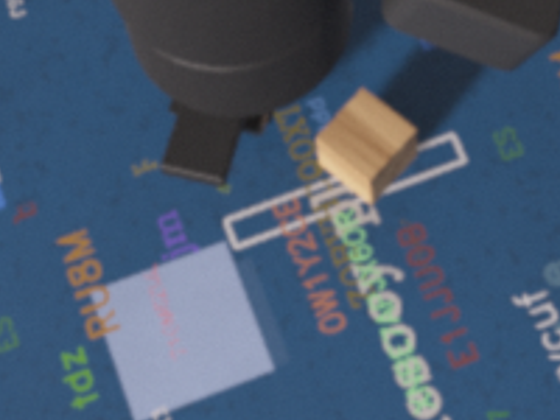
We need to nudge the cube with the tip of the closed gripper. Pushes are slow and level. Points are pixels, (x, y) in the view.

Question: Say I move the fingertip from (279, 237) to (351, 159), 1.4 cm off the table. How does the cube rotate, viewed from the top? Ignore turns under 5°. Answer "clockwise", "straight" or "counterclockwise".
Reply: straight
